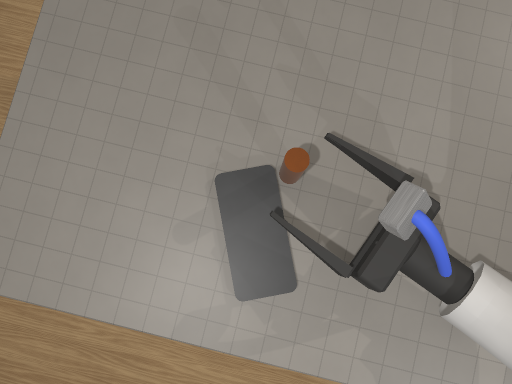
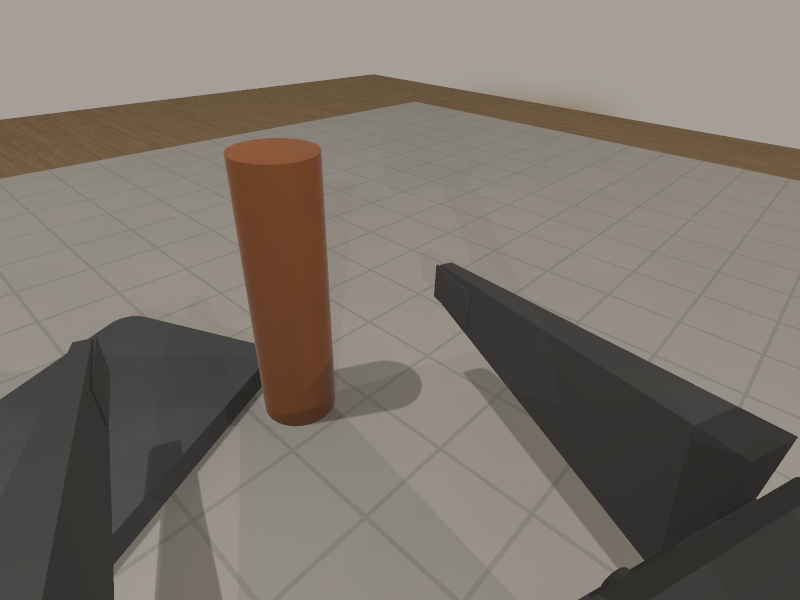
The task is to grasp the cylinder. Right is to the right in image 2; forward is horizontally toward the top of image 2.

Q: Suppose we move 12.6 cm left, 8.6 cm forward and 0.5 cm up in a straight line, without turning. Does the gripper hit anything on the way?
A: Yes.
